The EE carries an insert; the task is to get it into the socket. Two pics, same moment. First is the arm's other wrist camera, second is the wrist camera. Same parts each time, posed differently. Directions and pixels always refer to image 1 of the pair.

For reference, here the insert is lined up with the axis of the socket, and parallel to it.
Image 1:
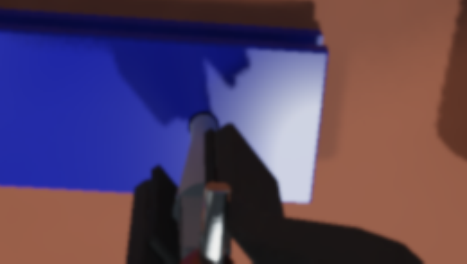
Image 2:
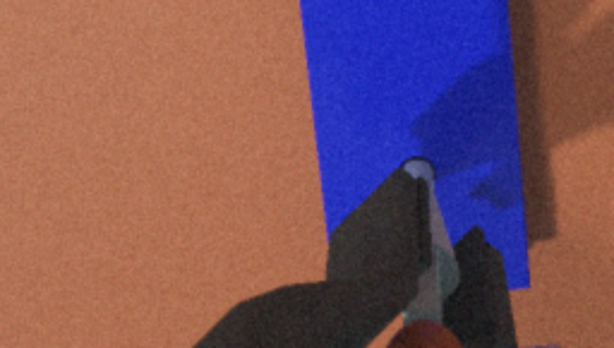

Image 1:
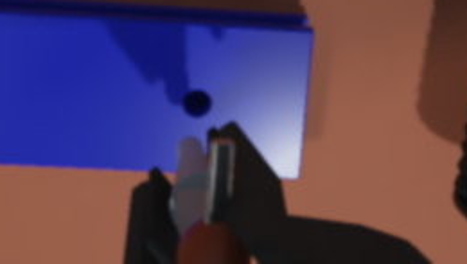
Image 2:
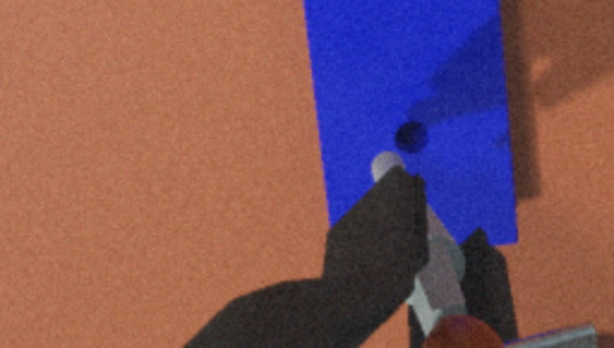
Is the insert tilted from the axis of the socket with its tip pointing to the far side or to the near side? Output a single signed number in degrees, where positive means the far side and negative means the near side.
8
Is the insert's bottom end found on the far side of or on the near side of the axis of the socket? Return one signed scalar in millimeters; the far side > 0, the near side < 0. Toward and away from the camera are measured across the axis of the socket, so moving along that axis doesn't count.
4
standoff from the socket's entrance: 8 mm

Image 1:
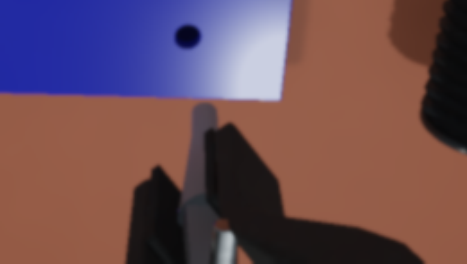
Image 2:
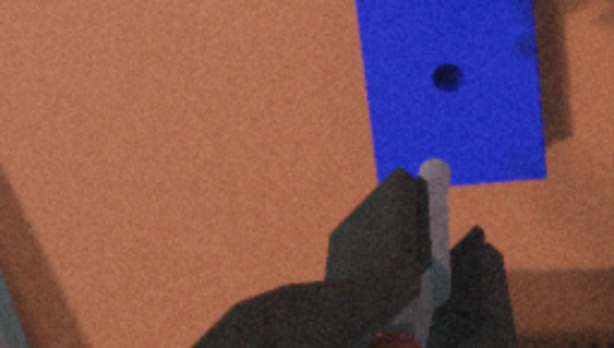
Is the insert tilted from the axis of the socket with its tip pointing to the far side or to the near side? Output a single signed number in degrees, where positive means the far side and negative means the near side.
-5
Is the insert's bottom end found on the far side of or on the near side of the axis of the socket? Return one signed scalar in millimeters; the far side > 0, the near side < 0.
2
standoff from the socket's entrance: 22 mm

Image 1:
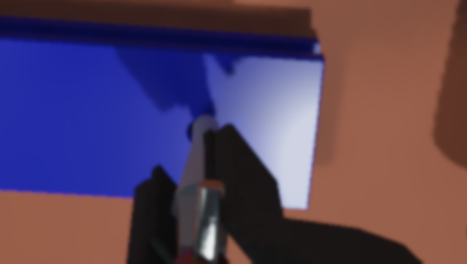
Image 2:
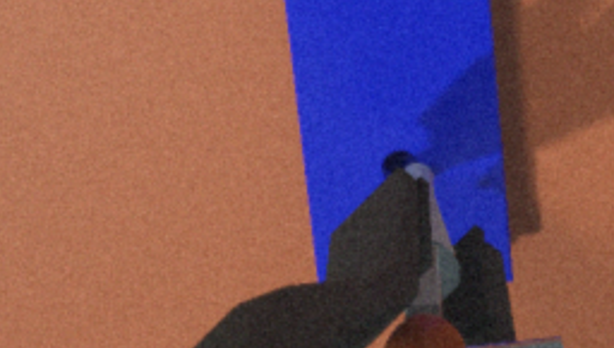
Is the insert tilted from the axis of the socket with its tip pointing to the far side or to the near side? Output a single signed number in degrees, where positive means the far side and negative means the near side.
0
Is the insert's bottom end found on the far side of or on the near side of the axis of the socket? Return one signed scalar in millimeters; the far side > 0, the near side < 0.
-2
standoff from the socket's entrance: 2 mm

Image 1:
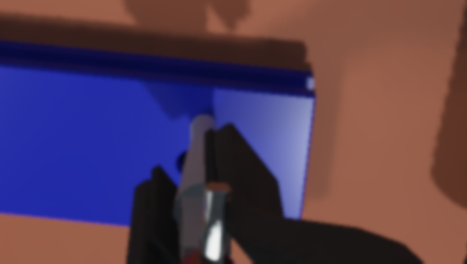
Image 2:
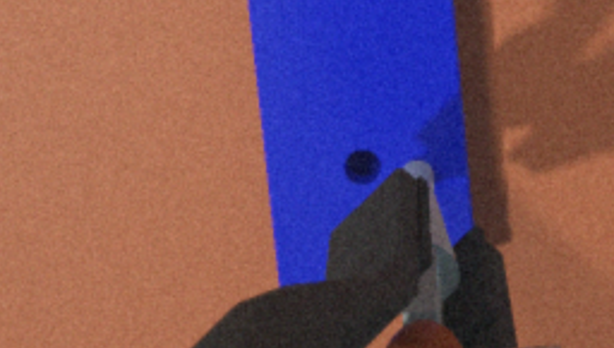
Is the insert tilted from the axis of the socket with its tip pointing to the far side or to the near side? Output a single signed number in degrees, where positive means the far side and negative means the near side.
1
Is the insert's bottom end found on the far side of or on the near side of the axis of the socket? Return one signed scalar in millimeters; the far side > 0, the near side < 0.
-7
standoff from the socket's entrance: 0 mm
